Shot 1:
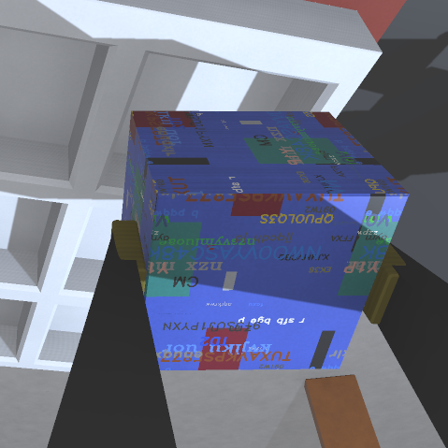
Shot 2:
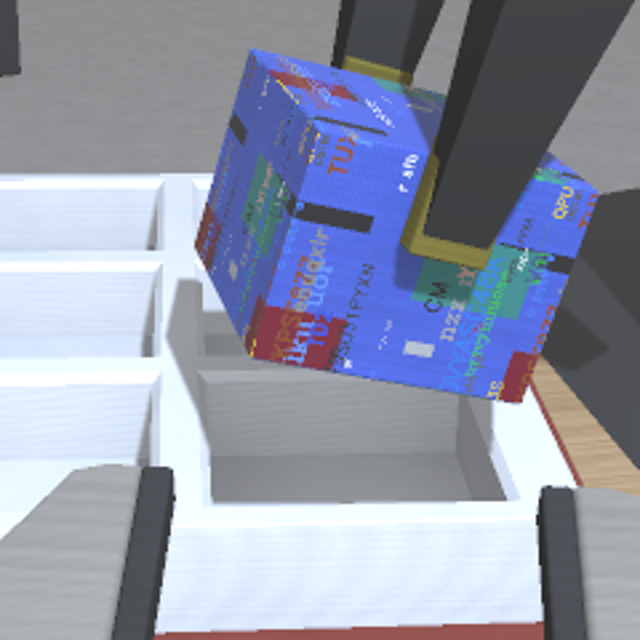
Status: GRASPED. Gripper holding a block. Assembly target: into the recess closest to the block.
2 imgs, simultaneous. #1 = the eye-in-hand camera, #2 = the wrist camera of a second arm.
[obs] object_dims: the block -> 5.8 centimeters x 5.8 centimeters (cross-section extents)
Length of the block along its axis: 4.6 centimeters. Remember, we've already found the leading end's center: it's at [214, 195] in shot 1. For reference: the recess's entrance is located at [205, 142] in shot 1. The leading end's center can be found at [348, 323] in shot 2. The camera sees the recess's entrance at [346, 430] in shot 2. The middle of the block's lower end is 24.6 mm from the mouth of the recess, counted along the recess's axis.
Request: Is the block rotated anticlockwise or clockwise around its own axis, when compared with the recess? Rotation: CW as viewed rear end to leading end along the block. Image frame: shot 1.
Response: anticlockwise
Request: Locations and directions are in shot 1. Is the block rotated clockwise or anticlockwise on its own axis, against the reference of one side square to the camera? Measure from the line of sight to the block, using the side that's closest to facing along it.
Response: clockwise
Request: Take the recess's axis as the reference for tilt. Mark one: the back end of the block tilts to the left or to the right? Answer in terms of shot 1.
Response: right
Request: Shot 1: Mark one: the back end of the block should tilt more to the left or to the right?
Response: left
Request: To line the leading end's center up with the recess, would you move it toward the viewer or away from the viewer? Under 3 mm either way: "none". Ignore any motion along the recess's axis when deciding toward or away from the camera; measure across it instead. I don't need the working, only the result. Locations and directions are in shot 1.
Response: none
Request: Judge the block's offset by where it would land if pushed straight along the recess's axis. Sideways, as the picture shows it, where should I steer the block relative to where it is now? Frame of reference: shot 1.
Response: Further right
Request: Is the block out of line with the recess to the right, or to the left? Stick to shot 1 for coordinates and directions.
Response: left
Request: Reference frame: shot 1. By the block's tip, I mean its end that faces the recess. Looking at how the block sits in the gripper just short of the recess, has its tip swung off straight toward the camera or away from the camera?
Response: Its tip has swung 14° away from the camera.
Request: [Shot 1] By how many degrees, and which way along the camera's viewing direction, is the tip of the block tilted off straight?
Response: 14° away from the camera
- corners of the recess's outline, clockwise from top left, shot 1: [149, 56], [330, 87], [249, 209], [101, 189]
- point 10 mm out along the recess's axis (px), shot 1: [210, 163]
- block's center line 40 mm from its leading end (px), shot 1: [251, 275]
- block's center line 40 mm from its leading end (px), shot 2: [406, 145]
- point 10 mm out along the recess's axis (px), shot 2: [348, 388]
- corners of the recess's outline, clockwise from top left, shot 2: [206, 374], [460, 370], [509, 495], [211, 502]
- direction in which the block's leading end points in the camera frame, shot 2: [-0.28, 0.91, 0.32]
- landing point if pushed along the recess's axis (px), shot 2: [345, 427]
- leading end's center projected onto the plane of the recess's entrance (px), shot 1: [201, 142]
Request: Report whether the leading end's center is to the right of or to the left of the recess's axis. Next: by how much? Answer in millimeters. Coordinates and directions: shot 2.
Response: left, 0.3 mm
